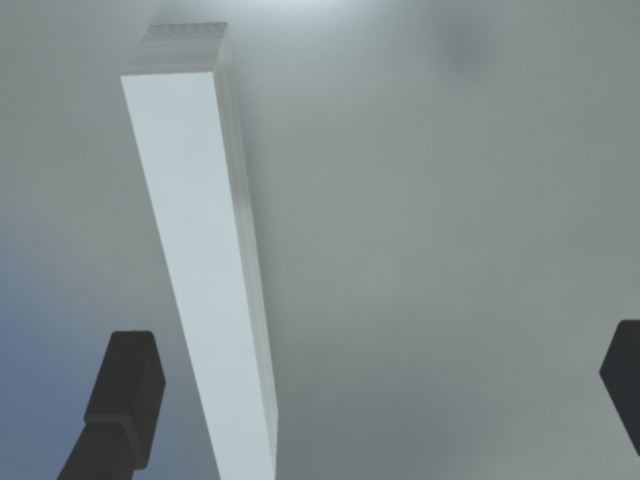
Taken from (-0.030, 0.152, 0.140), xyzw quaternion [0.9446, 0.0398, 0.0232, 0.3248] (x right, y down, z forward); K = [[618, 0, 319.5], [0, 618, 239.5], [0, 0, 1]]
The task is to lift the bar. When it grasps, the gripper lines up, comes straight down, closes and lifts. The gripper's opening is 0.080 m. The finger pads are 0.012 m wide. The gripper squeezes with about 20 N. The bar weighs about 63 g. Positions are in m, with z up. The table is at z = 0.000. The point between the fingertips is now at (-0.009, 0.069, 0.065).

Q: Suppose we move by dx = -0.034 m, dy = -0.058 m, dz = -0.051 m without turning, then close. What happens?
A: It's held firmly, and lifts cleanly.

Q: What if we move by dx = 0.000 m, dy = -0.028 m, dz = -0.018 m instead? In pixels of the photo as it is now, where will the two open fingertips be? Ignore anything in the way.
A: (183, 377) and (531, 369)

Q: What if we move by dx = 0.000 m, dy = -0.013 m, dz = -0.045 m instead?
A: (197, 254) and (517, 247)

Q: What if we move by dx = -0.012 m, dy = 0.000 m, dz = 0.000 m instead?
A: (93, 354) and (543, 343)

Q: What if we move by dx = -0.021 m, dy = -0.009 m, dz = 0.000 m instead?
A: (49, 384) and (480, 374)

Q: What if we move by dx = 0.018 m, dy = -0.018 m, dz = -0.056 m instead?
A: (272, 246) and (568, 240)

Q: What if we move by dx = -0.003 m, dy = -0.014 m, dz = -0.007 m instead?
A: (154, 377) and (552, 368)
